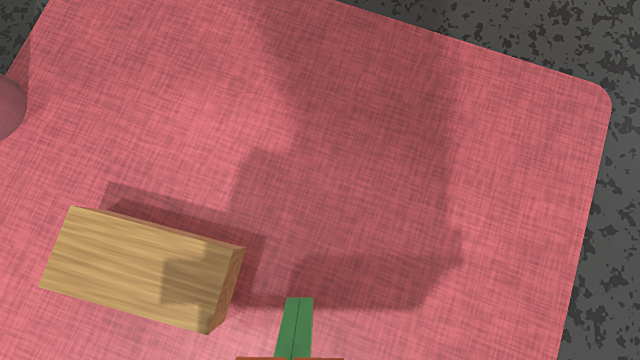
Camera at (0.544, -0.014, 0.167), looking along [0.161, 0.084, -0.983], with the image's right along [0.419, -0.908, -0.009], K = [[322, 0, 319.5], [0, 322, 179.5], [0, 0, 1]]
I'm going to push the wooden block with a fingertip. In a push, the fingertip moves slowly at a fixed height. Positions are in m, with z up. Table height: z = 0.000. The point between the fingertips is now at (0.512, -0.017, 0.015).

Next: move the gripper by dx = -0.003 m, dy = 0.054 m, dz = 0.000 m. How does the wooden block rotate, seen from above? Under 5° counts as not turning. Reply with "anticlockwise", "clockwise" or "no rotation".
anticlockwise

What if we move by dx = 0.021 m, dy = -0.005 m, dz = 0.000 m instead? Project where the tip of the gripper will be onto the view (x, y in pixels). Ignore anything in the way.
(330, 270)

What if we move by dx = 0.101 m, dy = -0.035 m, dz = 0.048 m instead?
(508, 99)
